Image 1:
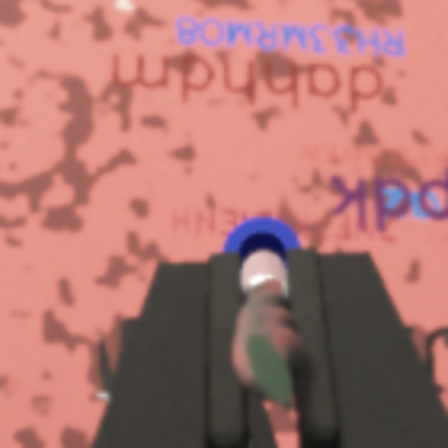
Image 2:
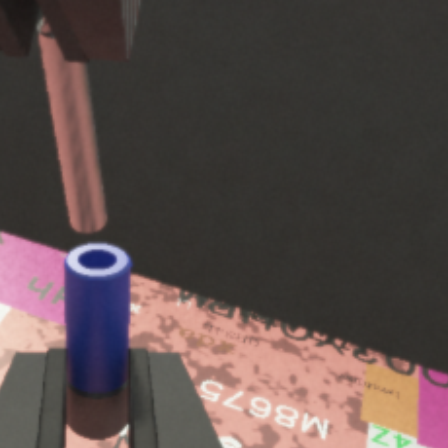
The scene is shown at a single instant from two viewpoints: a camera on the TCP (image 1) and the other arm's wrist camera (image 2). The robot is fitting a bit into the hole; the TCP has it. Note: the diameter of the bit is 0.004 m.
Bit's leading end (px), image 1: (263, 273)
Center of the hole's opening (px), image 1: (262, 255)
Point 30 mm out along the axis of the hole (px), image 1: (257, 147)
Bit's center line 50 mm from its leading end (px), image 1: (267, 344)
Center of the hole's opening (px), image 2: (97, 259)
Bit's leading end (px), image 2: (89, 221)
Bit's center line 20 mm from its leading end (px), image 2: (67, 81)
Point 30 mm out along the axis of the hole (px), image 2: (97, 5)
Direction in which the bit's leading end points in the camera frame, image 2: [0.09, 0.71, 0.70]
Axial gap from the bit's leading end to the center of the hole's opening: 7 mm
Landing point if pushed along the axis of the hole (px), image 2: (89, 276)
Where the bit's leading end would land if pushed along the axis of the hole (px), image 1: (264, 293)
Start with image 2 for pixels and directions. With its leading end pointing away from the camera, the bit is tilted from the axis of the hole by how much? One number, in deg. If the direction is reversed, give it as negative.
+19.3
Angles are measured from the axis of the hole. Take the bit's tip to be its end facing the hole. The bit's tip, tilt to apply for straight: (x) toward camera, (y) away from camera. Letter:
x
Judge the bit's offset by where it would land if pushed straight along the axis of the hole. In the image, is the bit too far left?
Yes
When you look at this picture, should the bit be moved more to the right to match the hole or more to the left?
right
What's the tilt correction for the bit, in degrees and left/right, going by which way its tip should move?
5.5° left
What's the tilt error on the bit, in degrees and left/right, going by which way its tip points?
5.5° right
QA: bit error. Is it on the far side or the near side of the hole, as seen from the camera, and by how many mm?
Near side, 3 mm
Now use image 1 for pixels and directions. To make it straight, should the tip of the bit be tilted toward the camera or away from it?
The tip should be tilted 20.0° toward the camera.
